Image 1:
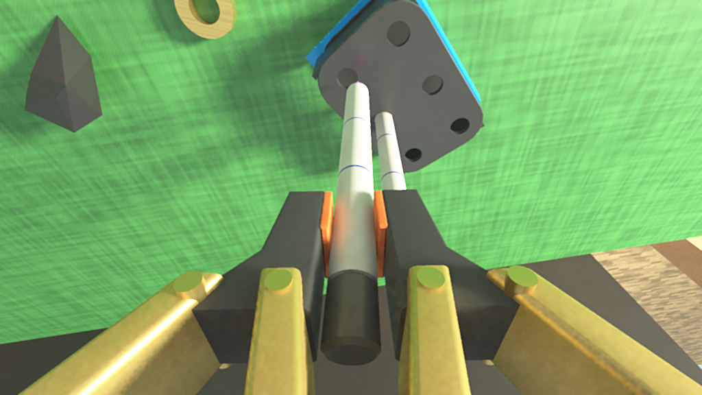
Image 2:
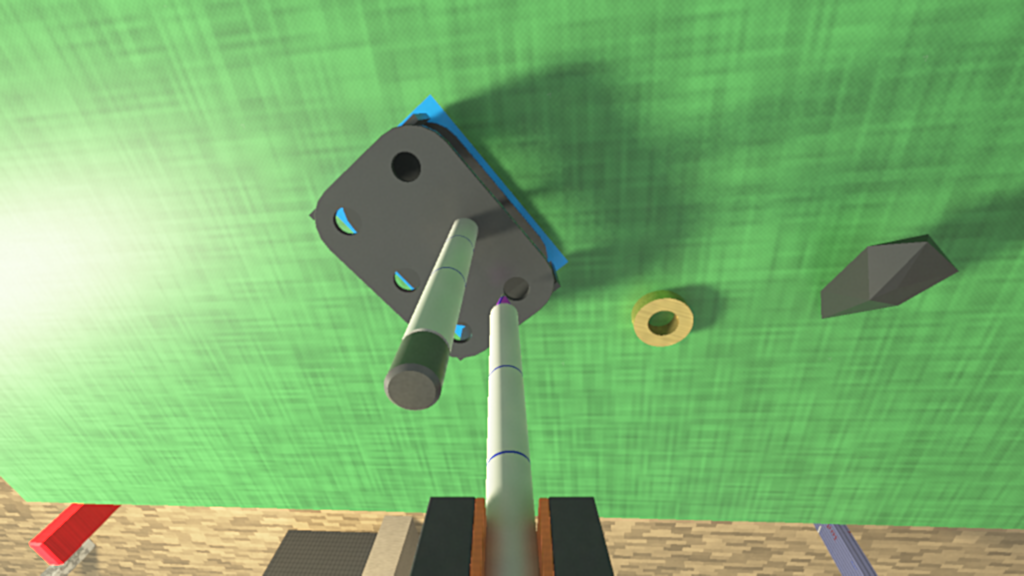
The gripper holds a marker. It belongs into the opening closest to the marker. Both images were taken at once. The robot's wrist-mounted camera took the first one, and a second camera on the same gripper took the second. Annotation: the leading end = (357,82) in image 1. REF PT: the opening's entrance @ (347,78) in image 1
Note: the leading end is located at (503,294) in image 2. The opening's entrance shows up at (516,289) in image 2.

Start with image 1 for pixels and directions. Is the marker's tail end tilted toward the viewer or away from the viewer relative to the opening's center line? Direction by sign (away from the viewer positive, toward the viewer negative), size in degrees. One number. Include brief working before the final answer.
Leading end at (357,82)
50 mm back along its center line: (356,121)
If it were straight, that would be at (358,128)
The difference has a component of 6.9 px toward the viewer
At about 2.05 px/mm, that's 6.9 / 2.05 = 3.4 mm
Its tail end leans asin(3.4 / 50) = 4° that way, so its leading end points away from the viewer
Final answer: -4
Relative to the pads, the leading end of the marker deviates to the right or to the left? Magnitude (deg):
2 degrees right
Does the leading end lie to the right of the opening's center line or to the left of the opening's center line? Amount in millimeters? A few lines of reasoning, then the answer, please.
Leading end at (357,82), opening at (347,78)
Gap along the axis ≈ 5.6 mm
Pushed straight in, it lands at (357,78)
Its miss has a component of 10.2 px to the right
Scale that way ≈ 1.72 px/mm
Offset = 10.2 / 1.72 = 5.9 mm
Final answer: 5.9 mm right
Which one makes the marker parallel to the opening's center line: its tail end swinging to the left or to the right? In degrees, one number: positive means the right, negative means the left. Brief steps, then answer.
Leading end at (357,82)
50 mm back along its center line: (356,121)
If it were straight, that would be at (358,128)
The difference has a component of 2.3 px to the left
At about 2.29 px/mm, that's 2.3 / 2.29 = 1.0 mm
Its tail end leans asin(1.0 / 50) = 1° that way, so its leading end points to the right
Final answer: +1
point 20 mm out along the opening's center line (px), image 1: (346,93)
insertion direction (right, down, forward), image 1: [0.01, -0.69, 0.72]
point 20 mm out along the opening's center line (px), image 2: (517,308)
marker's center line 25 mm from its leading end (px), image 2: (504,324)
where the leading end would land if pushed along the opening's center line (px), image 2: (503,289)
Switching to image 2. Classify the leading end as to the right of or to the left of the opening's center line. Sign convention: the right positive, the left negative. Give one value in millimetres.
-5.9
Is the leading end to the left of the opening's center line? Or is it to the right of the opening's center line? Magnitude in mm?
5.9 mm left
